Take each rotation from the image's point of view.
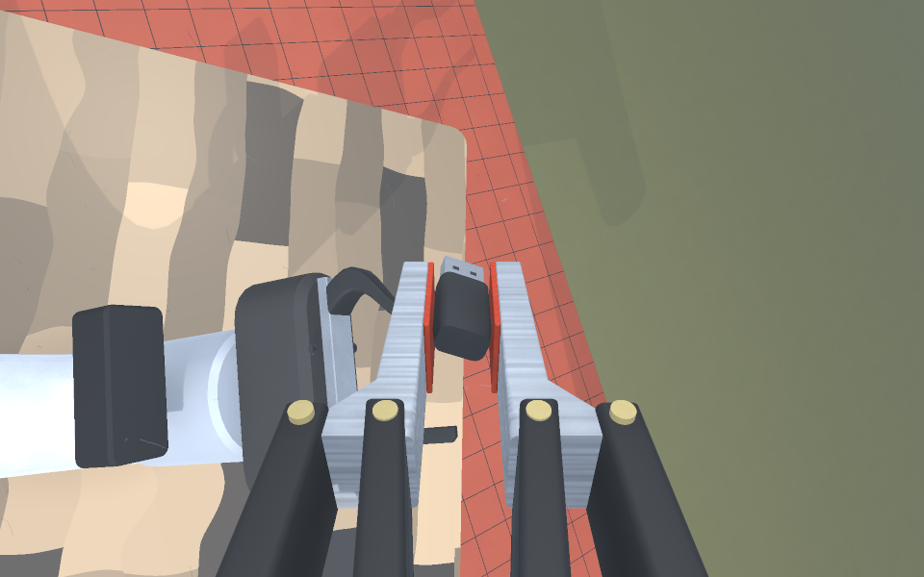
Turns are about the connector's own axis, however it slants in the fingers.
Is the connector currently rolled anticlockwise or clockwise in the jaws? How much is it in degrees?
20.9° clockwise
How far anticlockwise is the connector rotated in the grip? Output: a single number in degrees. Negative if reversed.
-20.9
